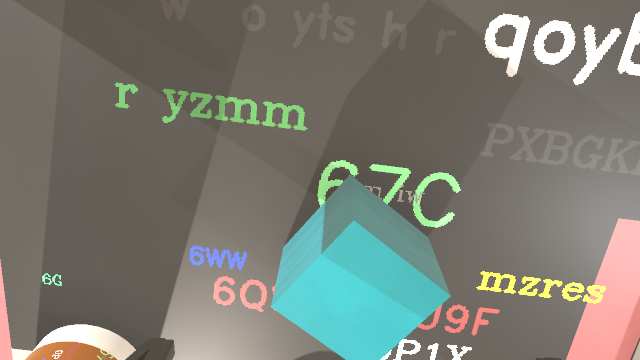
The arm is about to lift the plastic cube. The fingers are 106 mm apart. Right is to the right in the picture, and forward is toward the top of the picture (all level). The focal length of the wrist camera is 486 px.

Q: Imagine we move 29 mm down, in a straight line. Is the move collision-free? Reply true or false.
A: true

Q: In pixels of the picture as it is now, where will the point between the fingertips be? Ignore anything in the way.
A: (350, 298)

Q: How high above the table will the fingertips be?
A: 86 mm

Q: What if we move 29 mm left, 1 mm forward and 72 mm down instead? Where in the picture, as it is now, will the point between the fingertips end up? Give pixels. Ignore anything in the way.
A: (281, 238)
